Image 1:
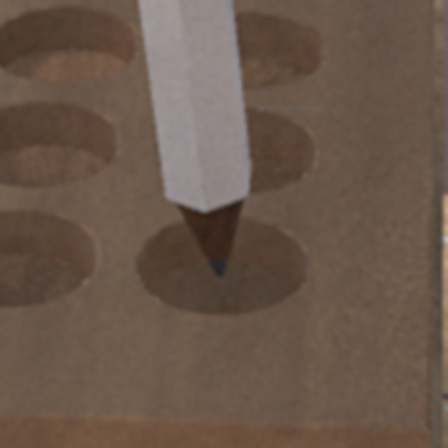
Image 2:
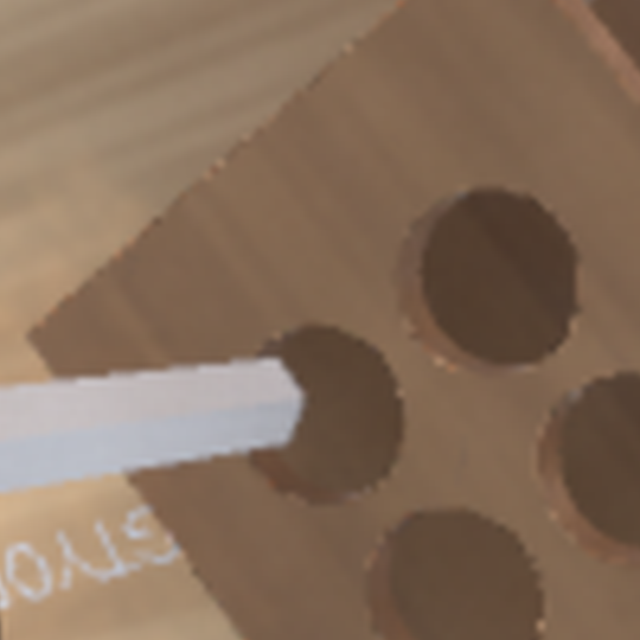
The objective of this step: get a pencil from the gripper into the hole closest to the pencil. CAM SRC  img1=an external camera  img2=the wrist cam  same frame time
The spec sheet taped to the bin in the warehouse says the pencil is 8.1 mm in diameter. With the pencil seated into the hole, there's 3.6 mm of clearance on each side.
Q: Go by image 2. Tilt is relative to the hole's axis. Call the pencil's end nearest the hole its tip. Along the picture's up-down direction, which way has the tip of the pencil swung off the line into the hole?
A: Downward
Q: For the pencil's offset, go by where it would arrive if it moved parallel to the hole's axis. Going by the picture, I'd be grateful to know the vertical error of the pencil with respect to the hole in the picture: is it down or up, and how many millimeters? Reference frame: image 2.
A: Up, 1.9 mm
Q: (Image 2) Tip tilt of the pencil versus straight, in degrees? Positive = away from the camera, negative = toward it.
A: +4°
